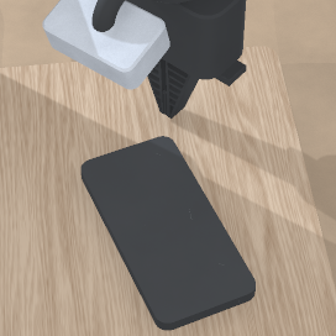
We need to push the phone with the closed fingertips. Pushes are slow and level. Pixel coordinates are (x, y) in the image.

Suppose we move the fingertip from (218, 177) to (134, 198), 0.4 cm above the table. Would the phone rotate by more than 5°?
Yes

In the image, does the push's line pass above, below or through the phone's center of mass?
Above it

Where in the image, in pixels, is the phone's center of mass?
(165, 227)

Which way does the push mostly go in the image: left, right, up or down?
left
